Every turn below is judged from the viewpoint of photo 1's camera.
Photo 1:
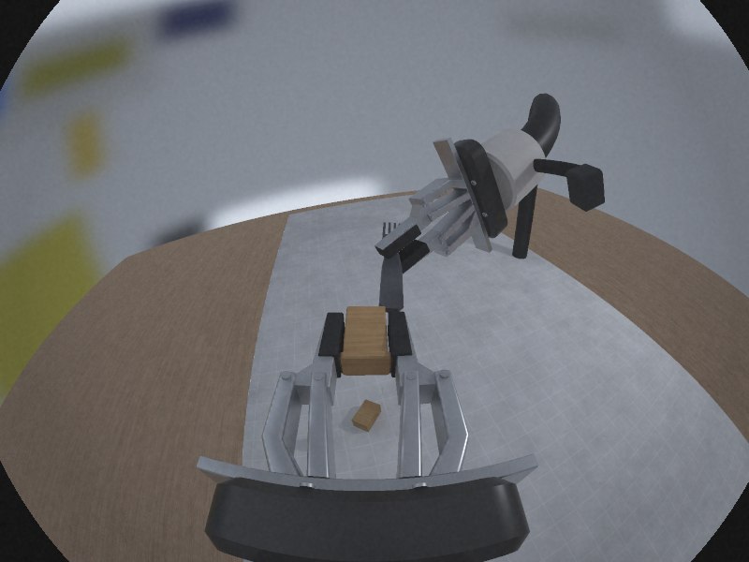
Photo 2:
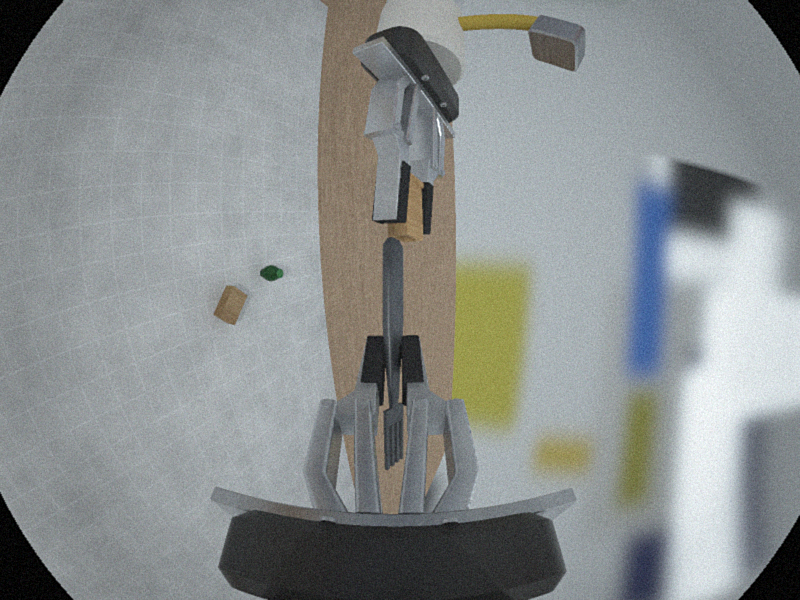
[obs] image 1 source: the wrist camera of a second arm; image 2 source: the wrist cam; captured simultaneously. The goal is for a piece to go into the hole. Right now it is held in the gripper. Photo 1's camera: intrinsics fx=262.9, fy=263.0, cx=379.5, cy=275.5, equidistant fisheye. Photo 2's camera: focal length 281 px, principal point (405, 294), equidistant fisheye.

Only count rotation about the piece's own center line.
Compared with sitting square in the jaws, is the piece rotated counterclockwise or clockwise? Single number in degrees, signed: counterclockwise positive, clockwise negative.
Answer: -30
